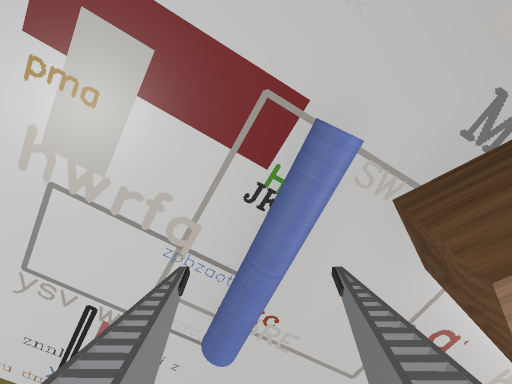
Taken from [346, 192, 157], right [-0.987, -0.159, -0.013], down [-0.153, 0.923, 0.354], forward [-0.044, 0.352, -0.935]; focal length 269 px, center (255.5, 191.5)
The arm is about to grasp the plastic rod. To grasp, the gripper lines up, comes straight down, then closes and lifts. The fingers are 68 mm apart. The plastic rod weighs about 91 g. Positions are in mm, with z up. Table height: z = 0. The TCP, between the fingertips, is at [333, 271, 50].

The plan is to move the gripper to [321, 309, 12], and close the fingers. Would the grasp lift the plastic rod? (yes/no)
yes

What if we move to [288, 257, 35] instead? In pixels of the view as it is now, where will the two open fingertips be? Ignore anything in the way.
[283, 241] and [414, 241]

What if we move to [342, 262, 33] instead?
[180, 233] and [309, 233]
